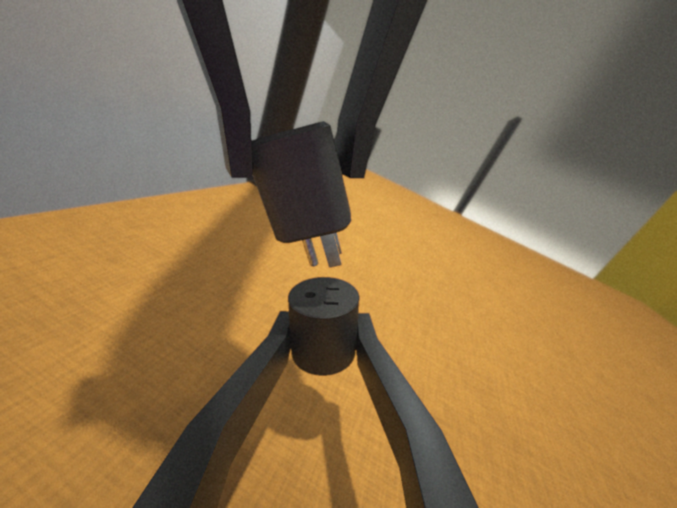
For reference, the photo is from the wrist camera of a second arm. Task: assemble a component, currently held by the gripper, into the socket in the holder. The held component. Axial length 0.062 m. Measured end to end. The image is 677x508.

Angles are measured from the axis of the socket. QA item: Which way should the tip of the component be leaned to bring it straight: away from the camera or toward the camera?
The tip should be leaned 2° away from the camera.
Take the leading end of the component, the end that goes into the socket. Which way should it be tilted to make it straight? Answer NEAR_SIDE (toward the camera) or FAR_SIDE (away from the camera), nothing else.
FAR_SIDE
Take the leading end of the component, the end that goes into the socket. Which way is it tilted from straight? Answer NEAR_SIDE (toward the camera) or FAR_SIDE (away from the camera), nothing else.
NEAR_SIDE
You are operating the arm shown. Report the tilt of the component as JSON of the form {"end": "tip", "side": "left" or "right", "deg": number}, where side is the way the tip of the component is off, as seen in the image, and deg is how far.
{"end": "tip", "side": "right", "deg": 15}
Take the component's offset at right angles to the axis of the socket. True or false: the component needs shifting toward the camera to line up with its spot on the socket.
True
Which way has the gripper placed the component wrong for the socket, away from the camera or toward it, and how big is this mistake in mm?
Away from the camera, 4.6 mm.
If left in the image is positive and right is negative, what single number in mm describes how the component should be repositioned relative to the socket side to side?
+2.1 mm
